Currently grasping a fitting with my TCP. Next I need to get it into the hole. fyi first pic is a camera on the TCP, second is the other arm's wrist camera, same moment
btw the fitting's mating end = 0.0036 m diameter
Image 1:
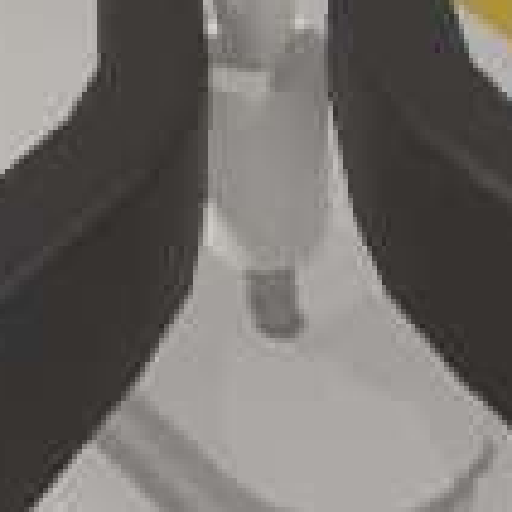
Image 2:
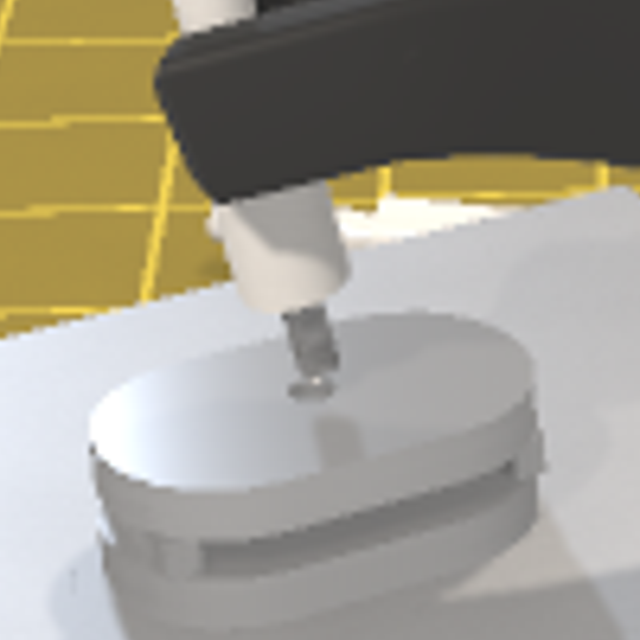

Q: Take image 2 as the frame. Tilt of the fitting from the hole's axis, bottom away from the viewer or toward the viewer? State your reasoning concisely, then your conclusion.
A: If it were straight, the fitting would be seen about 62° from end-on
It's seen about 60° from end-on
Its tail end leans 62 - 60 = 2° toward the viewer, so its bottom points away from the viewer
Answer: away

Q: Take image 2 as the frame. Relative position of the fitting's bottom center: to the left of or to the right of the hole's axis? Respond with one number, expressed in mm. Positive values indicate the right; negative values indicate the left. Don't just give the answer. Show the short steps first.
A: Bottom at x=319, y=366, hole at x=311, y=389
Gap along the axis ≈ 2.8 mm
Pushed straight in, it lands at x=321, y=395
Its miss has a component of 9.5 px to the right
Scale that way ≈ 12.0 px/mm
Offset = 9.5 / 12.0 = 0.8 mm
Answer: 0.8
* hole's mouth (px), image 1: x=280, y=318
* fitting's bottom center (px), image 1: x=273, y=309
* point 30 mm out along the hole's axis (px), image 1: x=310, y=54
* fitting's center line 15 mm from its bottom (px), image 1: x=264, y=159
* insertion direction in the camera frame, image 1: [0.00, 0.68, 0.73]
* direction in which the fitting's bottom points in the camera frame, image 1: [0.10, 0.79, 0.61]
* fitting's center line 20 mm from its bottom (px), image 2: x=259, y=158
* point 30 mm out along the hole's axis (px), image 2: x=289, y=59
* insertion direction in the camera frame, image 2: [0.02, 0.90, 0.44]
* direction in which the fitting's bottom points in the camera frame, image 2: [0.20, 0.85, 0.49]
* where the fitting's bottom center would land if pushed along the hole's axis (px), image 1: x=271, y=330
